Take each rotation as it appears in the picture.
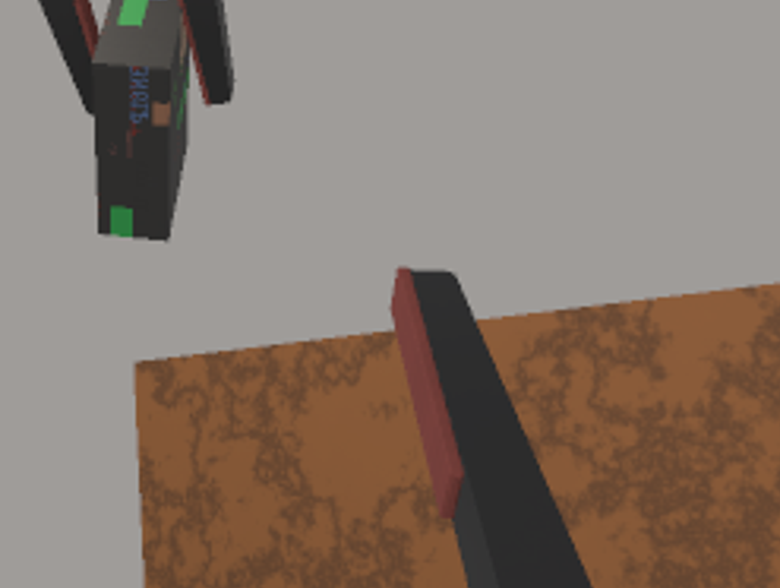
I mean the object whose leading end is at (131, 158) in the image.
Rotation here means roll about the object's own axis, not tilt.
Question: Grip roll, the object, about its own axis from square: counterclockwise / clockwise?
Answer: clockwise
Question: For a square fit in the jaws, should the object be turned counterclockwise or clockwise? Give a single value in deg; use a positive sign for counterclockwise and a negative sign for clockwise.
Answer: 13
